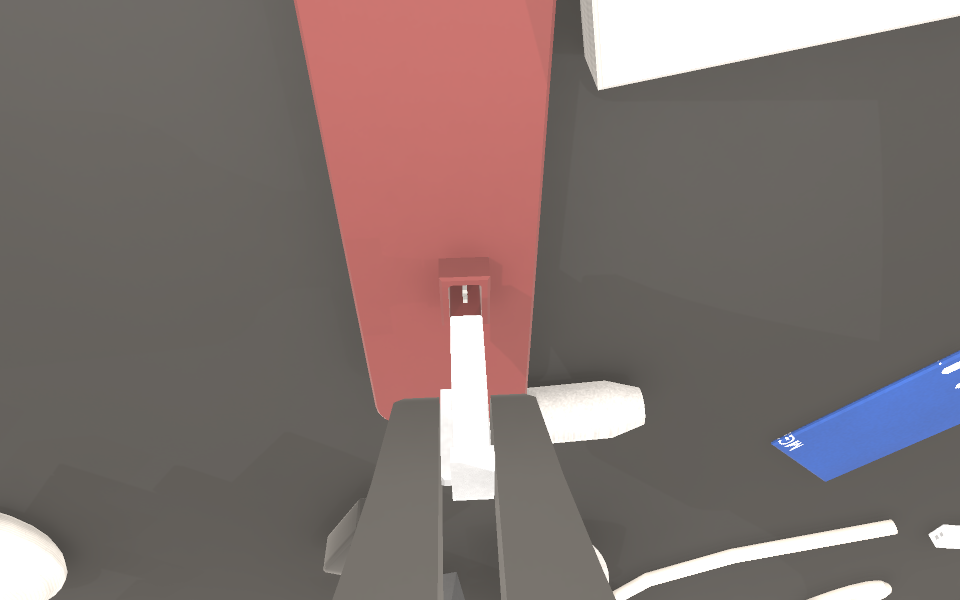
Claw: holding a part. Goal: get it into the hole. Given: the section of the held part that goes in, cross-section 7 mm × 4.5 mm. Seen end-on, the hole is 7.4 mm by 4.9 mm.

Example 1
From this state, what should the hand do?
It's lined up and straight, so push it straight in.
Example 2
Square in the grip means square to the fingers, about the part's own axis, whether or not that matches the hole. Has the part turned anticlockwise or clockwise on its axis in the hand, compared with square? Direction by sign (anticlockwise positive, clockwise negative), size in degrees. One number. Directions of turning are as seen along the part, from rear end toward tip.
0
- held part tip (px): (466, 331)
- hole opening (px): (465, 303)
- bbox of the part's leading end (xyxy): [449, 313, 482, 348]
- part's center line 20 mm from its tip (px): (471, 452)
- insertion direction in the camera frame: [-0.05, -0.69, 0.72]
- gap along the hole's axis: 5.7 mm
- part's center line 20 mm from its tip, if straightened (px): (471, 452)
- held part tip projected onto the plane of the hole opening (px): (465, 303)
